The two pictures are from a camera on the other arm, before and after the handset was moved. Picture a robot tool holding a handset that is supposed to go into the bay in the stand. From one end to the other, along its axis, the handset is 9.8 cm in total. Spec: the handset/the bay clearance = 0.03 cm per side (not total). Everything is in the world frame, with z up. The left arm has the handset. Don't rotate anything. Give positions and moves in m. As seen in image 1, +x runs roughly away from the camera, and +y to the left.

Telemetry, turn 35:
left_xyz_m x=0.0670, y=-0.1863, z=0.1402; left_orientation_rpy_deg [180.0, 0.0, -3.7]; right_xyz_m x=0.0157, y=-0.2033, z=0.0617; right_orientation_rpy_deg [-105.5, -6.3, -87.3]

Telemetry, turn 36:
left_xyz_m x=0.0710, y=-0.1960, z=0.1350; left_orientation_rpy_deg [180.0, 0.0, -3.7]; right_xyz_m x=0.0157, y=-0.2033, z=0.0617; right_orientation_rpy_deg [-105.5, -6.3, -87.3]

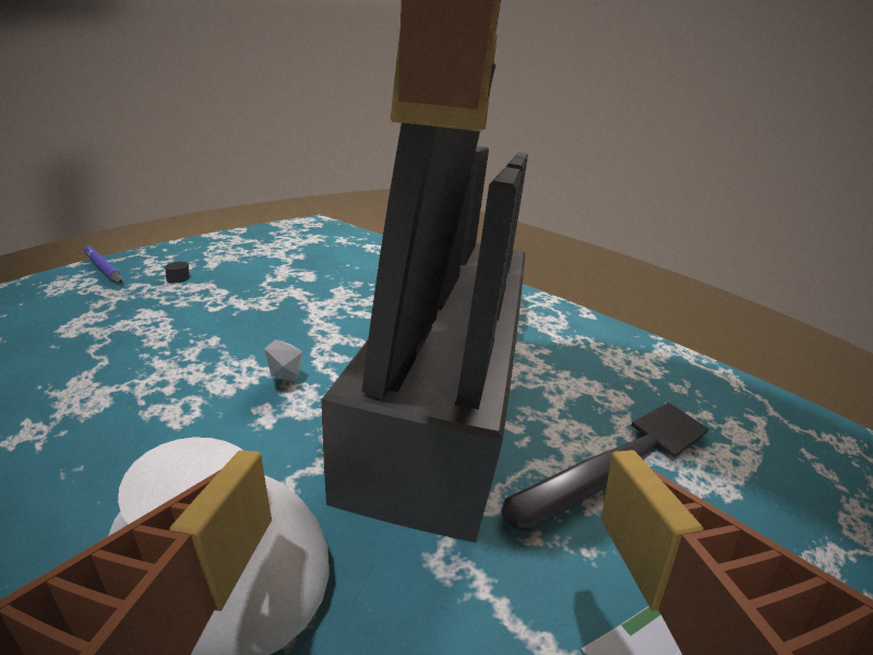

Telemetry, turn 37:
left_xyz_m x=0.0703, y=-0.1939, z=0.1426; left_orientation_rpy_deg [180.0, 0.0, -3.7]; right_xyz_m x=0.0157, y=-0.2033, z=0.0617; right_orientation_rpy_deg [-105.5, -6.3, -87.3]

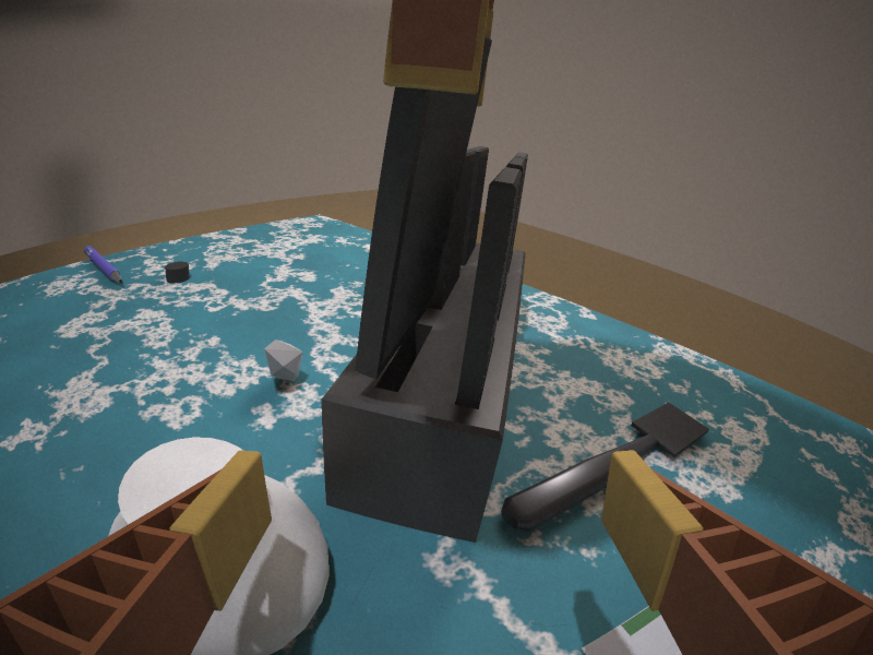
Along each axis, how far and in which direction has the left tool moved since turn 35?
x=0.0033, y=-0.0076, z=0.0024
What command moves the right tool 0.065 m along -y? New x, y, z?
x=0.0157, y=-0.2683, z=0.0617
